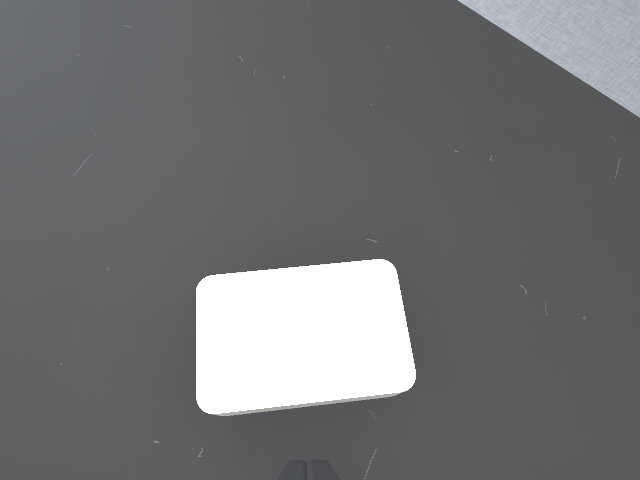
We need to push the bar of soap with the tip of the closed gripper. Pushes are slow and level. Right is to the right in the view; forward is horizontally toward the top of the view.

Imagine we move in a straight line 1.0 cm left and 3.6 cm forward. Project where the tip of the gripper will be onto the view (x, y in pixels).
(284, 373)

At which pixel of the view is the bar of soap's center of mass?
(302, 336)

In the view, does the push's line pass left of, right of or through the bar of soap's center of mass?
Left of it

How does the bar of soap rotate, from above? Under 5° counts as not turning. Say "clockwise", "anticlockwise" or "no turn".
clockwise

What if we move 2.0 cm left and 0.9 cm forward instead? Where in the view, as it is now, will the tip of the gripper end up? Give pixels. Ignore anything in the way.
(255, 448)

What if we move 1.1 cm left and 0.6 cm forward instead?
(277, 455)
